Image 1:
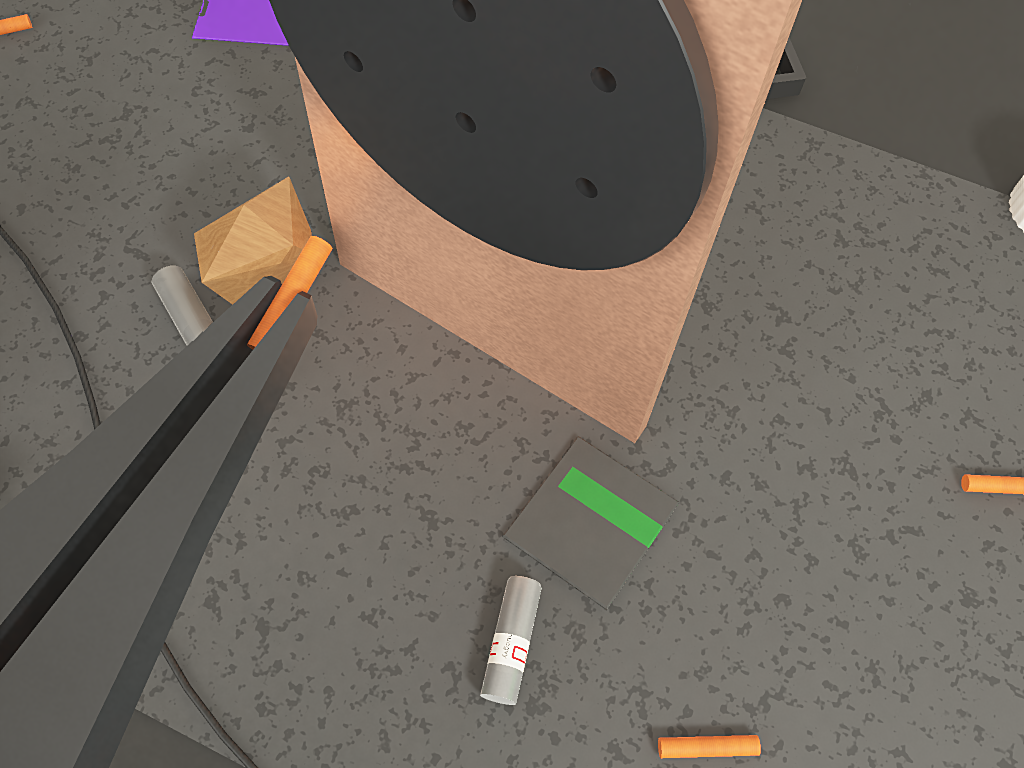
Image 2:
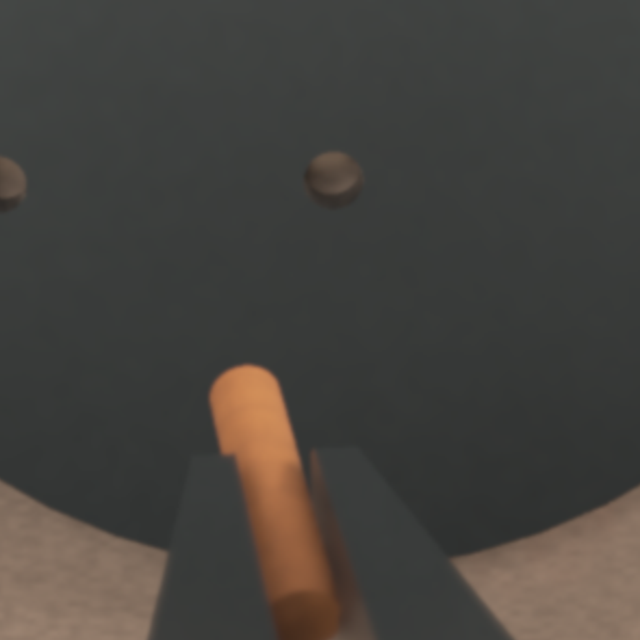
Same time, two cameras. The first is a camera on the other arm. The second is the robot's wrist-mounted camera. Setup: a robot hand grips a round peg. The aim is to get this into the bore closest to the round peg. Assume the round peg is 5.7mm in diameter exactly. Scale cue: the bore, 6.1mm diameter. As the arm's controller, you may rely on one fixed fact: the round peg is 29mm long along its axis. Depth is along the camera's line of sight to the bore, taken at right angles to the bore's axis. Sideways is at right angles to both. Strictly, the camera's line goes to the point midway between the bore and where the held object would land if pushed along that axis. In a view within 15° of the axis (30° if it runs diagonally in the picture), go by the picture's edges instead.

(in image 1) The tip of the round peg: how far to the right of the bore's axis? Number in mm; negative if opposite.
-5.5
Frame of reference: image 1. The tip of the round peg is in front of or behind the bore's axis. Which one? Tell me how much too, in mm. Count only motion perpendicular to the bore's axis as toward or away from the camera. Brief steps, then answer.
Image 1: tip at (321, 242), bore at (465, 122)
Image 2: tip at (244, 396), bore at (333, 181)
Let g be the gap along the axis, d the offset away from image 1's camera, and s the offset to the right in image 1
s ≈ -5.5 mm
In image 1 it looks 42.7 mm out along the axis: 0.84 g + 0.55 d + 0.01 s = 42.7
In image 2 it looks 16.5 mm out along the axis: 0.29 g + 0.78 d + 0.56 s = 16.5
Solving: g = 45.6 mm, d = 8.2 mm
Answer: behind, 8.2 mm
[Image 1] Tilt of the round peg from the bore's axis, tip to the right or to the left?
left
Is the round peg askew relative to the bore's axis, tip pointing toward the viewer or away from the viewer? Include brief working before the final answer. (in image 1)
If it were straight, the round peg would be seen about 68° from end-on
It's seen about 73° from end-on
Its back end leans 73 - 68 = 5° away from the viewer, so its tip points toward the viewer
Answer: toward
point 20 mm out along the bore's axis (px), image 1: (416, 175)
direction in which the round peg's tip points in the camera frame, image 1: [0.43, -0.86, 0.26]
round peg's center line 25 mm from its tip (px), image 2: (293, 585)
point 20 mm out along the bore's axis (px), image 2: (340, 242)
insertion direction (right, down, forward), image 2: [0.02, -0.39, 0.92]
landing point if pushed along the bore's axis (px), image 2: (247, 225)
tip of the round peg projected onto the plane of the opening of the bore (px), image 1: (437, 120)
